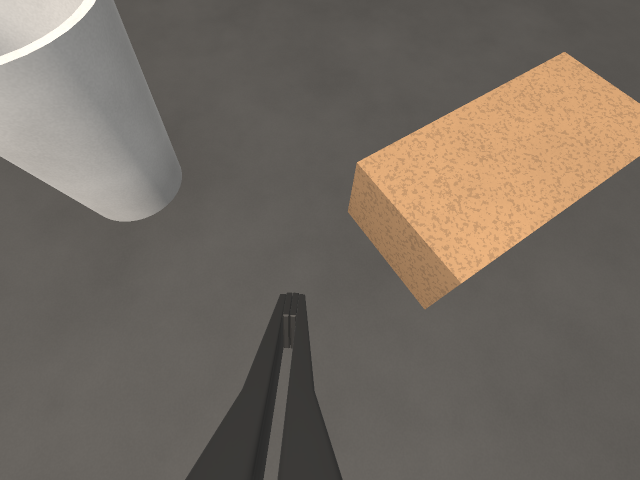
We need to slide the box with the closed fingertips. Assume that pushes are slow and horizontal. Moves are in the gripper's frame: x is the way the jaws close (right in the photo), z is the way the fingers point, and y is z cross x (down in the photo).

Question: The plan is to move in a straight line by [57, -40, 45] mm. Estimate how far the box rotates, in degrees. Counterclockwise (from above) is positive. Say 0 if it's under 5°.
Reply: -11

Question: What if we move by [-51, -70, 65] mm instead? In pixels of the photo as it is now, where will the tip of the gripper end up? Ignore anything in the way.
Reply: [202, 119]

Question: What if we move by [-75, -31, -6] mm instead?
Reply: [85, 243]
